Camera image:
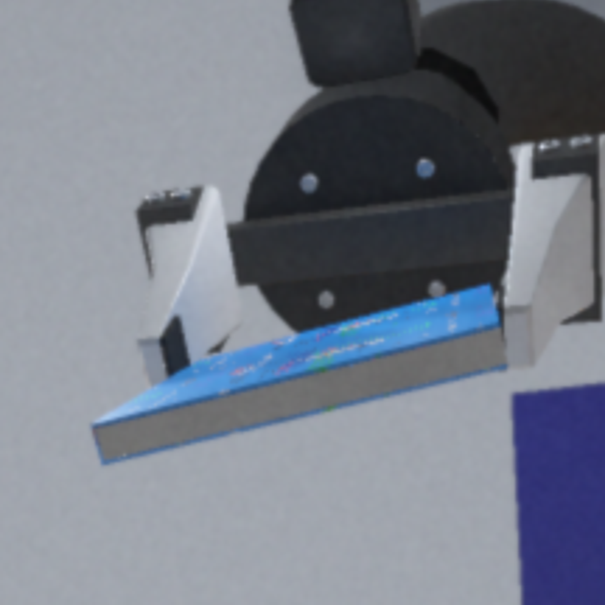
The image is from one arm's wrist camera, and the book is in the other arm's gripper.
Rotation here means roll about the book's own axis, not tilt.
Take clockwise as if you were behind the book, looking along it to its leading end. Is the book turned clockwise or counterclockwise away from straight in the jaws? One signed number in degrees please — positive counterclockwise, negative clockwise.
-9
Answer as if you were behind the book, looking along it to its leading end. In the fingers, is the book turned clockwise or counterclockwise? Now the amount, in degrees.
Clockwise, 9°
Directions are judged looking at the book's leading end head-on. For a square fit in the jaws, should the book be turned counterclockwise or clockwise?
Clockwise
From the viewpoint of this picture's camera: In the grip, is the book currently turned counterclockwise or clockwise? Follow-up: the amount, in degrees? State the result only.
Counterclockwise, 9°
